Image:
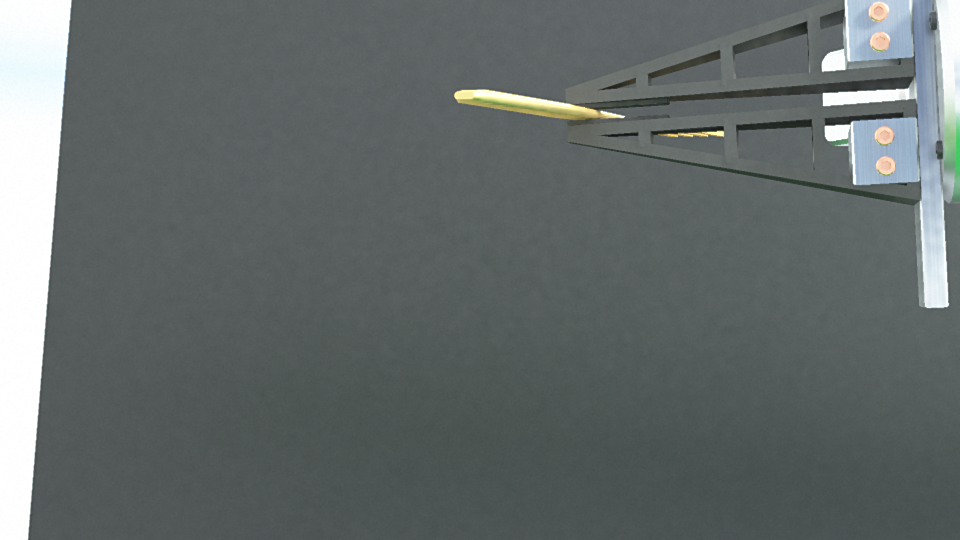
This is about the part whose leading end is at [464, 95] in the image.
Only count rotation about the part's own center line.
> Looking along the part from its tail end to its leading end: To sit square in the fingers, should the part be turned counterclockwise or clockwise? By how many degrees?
5° clockwise

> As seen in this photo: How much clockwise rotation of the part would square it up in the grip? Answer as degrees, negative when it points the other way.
-5
